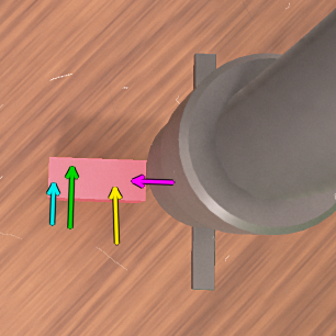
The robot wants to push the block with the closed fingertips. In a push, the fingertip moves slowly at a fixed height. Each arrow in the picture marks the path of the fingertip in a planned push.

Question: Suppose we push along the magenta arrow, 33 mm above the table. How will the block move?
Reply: It slides along with almost no turn.
